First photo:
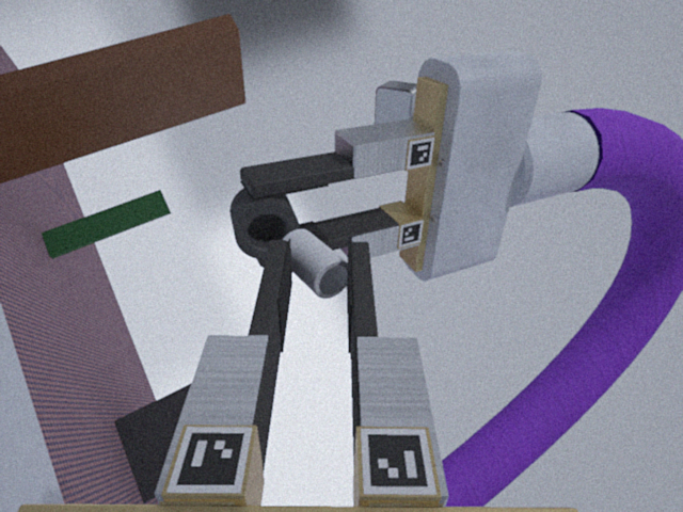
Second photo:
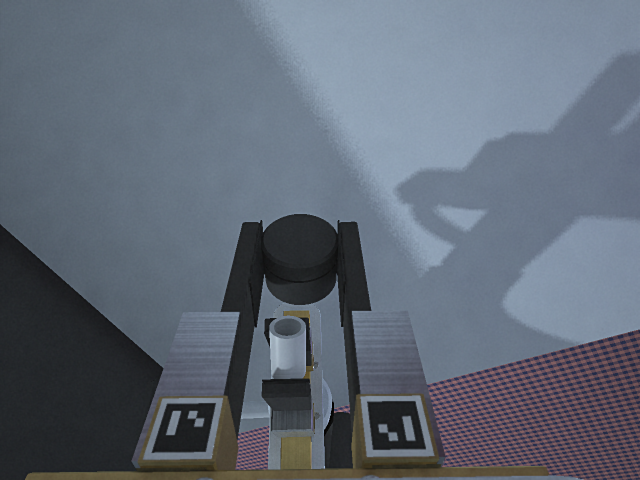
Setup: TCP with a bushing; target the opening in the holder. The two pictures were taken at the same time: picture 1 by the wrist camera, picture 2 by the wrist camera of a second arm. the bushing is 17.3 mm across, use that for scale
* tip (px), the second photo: (287, 326)
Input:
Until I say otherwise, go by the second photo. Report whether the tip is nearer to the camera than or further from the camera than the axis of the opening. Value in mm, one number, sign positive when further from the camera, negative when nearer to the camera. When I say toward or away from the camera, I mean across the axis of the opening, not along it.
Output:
-7.9
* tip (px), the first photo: (296, 247)
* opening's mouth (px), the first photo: (267, 232)
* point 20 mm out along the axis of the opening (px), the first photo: (275, 255)
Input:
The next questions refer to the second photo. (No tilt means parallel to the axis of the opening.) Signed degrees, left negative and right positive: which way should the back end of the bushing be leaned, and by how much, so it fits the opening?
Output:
+2°
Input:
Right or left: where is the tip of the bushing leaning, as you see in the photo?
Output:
right
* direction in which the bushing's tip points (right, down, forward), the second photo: [0.02, -0.90, -0.45]
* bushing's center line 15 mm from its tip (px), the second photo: (288, 351)
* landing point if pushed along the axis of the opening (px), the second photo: (284, 291)
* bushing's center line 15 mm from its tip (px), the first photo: (315, 264)
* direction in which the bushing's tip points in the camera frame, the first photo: [-0.57, -0.46, 0.68]
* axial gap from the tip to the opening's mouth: 26.6 mm
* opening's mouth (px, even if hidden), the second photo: (301, 276)
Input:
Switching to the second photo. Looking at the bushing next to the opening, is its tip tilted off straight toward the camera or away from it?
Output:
Its tip is tilted off away from the camera.
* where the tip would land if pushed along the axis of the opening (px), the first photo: (284, 217)
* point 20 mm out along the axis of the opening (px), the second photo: (302, 303)
